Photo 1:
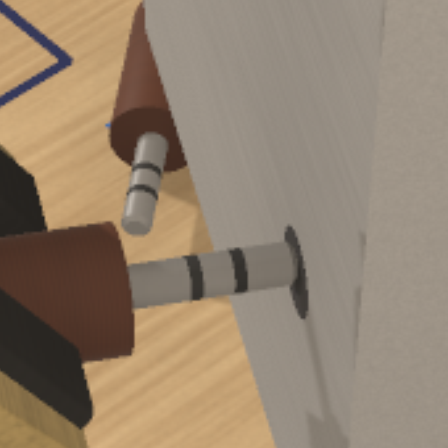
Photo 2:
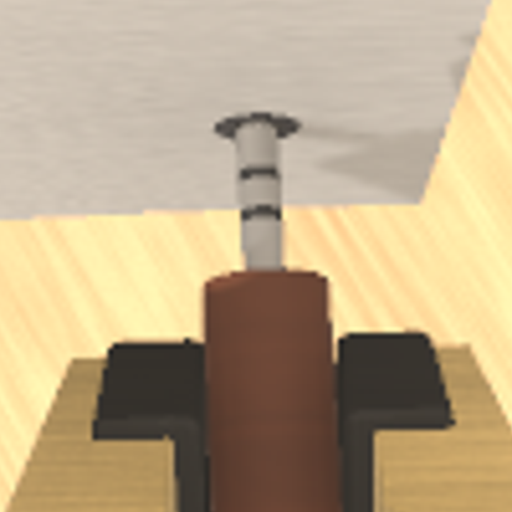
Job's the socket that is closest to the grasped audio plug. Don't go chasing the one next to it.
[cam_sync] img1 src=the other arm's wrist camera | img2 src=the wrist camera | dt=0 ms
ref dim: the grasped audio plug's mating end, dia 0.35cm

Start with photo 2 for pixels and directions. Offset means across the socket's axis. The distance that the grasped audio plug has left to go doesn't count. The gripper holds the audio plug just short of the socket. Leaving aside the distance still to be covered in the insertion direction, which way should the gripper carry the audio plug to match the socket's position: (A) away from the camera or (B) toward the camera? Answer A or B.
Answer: A
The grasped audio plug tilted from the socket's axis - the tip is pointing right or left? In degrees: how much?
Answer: left, 1 degree
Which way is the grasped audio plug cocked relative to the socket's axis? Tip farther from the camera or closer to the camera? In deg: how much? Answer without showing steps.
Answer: farther, 3 degrees
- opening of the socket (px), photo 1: (296, 272)
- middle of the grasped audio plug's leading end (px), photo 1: (294, 262)
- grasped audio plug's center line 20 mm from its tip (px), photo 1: (43, 300)
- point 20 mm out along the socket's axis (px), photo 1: (46, 315)
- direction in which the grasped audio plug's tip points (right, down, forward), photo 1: [0.98, -0.17, 0.14]
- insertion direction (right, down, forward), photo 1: [0.98, -0.18, 0.09]
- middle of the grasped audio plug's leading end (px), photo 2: (256, 125)
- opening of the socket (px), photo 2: (257, 127)
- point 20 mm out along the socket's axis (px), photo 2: (265, 359)
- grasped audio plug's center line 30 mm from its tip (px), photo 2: (275, 480)
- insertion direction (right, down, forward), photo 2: [-0.03, -0.99, 0.13]
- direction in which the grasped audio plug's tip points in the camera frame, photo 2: [-0.05, -0.98, 0.18]
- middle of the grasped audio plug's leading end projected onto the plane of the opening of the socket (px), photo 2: (256, 123)
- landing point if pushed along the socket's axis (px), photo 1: (296, 261)
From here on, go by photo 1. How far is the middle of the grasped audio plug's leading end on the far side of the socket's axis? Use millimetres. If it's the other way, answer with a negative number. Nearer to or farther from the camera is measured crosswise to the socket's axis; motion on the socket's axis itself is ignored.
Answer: -0.8
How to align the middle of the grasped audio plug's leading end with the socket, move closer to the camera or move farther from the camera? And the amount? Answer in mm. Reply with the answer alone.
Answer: farther, 0.8 mm
